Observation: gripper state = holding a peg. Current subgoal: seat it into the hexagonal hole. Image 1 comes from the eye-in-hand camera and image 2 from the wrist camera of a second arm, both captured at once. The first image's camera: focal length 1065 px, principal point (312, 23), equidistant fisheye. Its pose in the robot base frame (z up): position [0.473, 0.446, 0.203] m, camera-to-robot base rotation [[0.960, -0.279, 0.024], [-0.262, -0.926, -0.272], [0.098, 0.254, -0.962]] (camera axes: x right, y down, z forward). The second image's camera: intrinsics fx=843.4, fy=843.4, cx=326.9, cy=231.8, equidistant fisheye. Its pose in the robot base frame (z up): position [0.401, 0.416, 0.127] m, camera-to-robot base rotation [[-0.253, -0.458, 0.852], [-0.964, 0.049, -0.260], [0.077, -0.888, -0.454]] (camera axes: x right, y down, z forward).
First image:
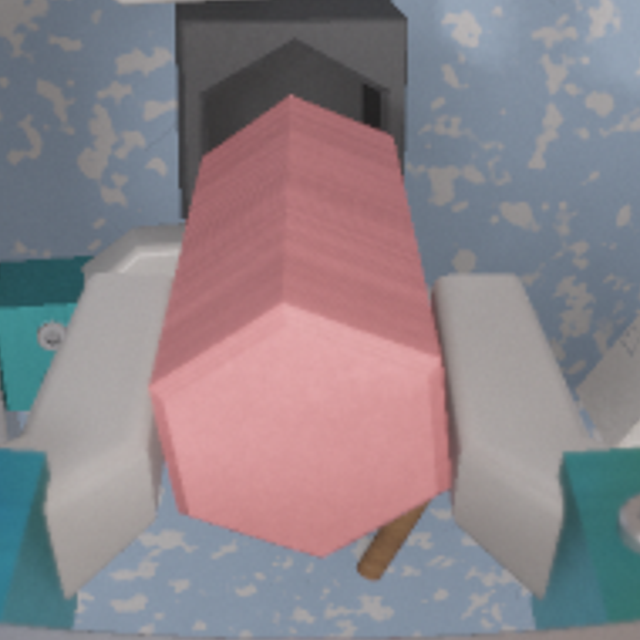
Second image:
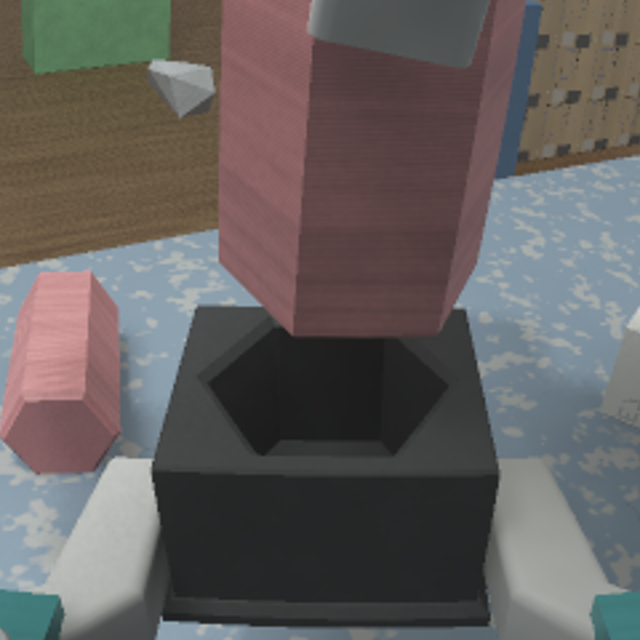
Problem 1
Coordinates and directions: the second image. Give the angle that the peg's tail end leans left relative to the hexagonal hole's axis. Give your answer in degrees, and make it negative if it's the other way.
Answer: -5
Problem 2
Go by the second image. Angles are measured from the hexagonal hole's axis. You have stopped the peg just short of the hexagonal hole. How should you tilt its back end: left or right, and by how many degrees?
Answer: Left, 5°
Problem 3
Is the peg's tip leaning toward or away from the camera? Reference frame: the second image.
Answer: It's leaning away from the camera.
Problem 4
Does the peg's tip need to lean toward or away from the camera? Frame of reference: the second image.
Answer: It needs to lean toward the camera.
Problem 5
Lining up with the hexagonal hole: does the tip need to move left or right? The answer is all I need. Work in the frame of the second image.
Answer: Left
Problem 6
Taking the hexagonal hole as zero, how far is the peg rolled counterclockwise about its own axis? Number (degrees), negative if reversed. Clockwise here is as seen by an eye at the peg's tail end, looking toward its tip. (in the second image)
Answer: 7
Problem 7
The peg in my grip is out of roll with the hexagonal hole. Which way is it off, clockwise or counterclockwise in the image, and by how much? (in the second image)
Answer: Counterclockwise, by 7°.
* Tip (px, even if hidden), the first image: (304, 193)
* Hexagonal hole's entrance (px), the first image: (295, 144)
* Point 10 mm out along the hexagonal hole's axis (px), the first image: (301, 168)
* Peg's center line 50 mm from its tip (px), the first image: (304, 449)
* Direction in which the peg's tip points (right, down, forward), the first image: [-0.01, -0.25, 0.97]
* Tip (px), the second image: (349, 272)
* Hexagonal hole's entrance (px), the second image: (327, 378)
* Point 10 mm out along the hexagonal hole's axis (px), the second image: (327, 299)
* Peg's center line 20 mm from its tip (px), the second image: (369, 85)
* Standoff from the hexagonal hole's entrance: 13.1 mm
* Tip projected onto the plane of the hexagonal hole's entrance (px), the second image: (348, 378)
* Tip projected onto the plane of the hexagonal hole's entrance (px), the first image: (295, 160)
